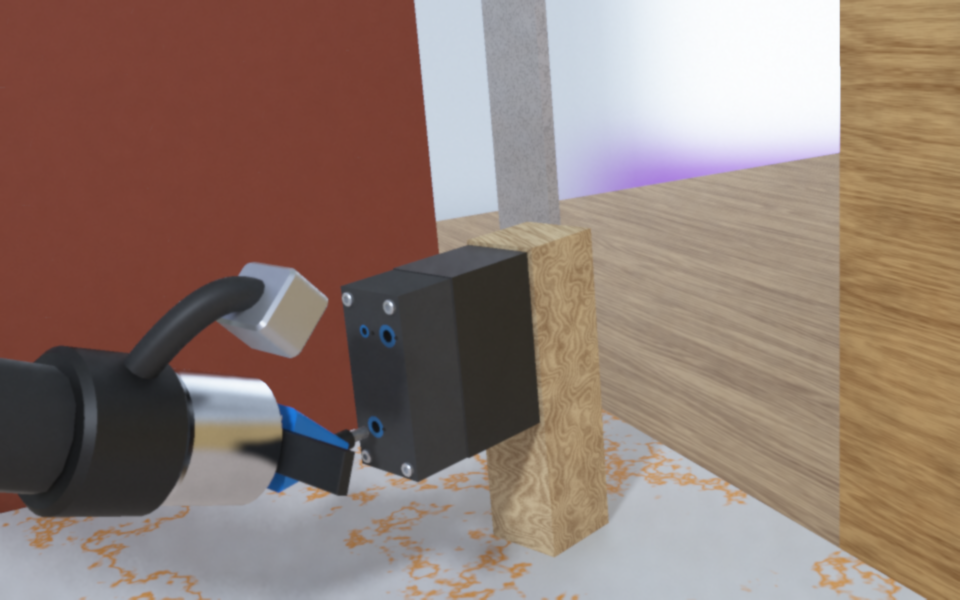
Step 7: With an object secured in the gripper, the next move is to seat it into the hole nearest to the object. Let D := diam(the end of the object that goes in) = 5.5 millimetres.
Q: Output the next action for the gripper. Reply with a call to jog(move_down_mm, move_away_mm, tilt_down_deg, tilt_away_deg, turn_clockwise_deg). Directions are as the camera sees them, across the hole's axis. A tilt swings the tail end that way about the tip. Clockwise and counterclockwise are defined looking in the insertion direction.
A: jog(0.0, 0.1, 0, 0, 0)
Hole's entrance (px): [375, 426]
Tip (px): [366, 431]
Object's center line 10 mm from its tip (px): [350, 438]
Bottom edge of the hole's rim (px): [378, 432]
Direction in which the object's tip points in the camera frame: [0.68, -0.25, 0.69]
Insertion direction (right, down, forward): [0.68, -0.25, 0.69]
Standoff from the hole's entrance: 0.6 cm
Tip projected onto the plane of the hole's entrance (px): [375, 426]
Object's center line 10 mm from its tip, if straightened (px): [350, 438]
